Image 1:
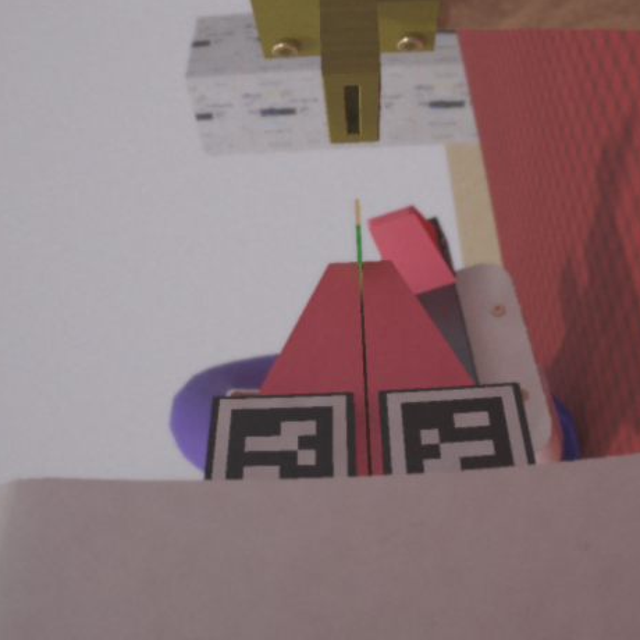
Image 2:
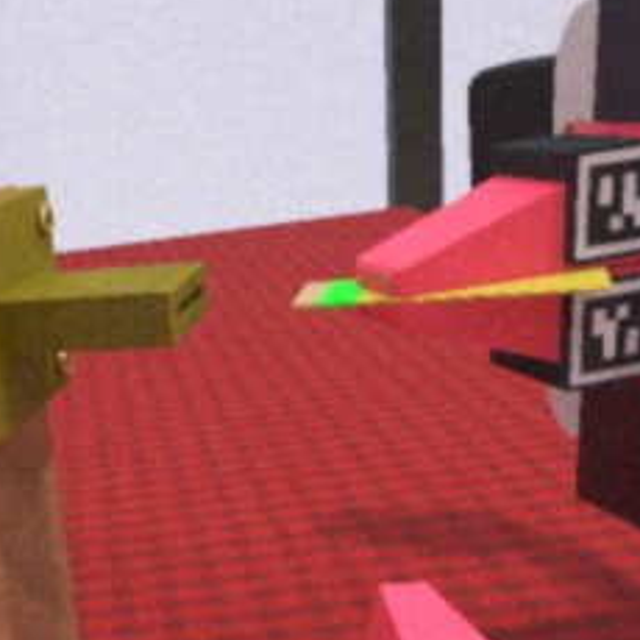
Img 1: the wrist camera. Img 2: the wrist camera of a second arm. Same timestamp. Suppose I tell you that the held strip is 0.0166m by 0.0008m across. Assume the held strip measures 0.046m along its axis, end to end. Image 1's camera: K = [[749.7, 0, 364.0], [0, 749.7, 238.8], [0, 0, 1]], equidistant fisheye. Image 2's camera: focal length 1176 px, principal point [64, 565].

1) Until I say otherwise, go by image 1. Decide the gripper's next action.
It's lined up and straight, so slide it straight in.
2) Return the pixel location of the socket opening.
[353, 112]
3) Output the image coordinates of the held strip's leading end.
[357, 217]
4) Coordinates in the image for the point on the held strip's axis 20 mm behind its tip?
[363, 343]
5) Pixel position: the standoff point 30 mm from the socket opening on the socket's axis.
[361, 289]
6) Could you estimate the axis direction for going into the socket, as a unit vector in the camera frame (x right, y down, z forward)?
[-0.05, -0.95, 0.30]
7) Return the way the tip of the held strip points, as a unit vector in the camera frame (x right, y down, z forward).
[-0.05, -0.95, 0.30]
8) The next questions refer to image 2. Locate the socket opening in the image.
[190, 302]
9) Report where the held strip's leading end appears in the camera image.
[299, 296]
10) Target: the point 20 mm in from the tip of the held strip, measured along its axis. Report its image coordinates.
[427, 288]
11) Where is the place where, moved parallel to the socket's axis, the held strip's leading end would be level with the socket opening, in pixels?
[190, 302]
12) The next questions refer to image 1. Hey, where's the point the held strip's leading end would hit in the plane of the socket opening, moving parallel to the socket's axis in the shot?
[353, 112]
